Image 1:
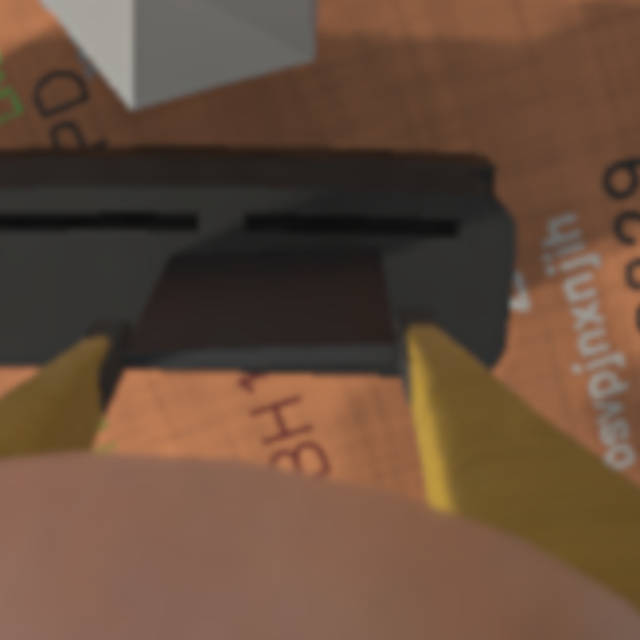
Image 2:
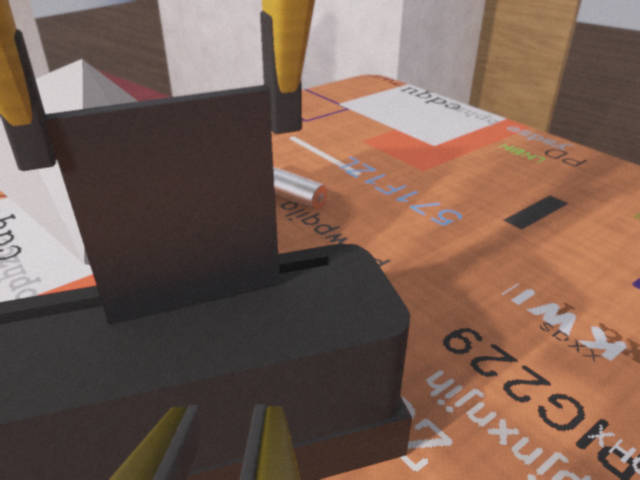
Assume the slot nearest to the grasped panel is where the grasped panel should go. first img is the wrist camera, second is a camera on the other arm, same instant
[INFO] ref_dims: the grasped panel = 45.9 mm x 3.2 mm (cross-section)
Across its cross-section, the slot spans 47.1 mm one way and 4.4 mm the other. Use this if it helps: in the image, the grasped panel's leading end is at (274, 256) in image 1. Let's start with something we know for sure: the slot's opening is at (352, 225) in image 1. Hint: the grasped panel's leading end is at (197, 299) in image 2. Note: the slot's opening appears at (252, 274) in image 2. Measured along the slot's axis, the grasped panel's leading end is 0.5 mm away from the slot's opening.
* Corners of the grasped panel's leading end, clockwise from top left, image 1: (169, 254), (380, 246), (380, 260), (171, 268)
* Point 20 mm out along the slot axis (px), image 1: (356, 249)
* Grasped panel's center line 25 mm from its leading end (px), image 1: (268, 295)
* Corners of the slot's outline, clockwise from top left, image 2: (168, 284), (327, 255), (332, 264), (169, 293)
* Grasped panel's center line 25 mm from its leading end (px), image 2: (183, 222)
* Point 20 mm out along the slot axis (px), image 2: (247, 214)
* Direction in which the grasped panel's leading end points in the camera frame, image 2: [0.01, 0.81, 0.58]
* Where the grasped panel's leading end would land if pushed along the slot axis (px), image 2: (197, 301)
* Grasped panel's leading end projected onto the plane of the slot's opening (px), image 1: (274, 256)

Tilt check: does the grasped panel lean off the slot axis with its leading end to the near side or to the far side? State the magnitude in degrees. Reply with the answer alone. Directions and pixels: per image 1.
1.4 degrees to the near side

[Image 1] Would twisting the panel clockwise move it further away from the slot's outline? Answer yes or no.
No

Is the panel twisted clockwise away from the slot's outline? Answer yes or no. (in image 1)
No

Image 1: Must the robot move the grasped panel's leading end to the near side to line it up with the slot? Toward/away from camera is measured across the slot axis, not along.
Yes

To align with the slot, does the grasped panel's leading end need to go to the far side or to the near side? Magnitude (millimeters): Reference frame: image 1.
7.0 mm to the near side

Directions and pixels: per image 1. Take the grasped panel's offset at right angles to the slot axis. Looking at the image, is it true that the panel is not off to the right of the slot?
Yes

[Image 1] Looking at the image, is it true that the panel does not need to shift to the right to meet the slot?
No

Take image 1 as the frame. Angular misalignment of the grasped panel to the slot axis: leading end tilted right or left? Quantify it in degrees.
0.7 degrees right
